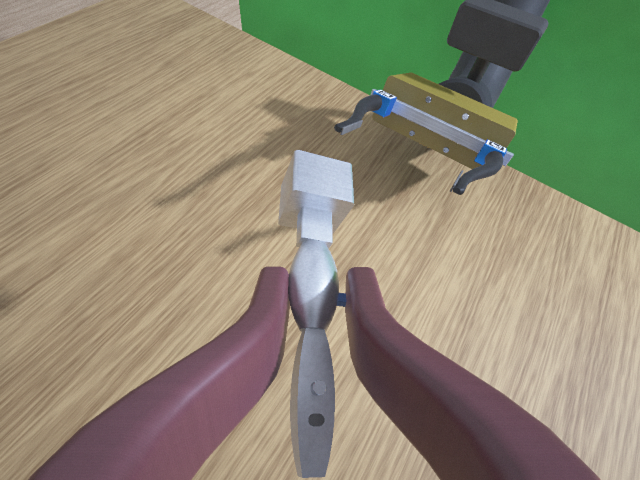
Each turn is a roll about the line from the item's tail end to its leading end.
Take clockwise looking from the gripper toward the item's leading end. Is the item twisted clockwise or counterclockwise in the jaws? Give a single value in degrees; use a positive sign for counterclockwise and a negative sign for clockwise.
-18.8
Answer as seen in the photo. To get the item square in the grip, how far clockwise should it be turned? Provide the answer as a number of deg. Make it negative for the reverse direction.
-18.8
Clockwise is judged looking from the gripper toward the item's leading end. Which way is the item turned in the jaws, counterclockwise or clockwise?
Clockwise
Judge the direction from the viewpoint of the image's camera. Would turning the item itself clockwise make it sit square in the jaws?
No
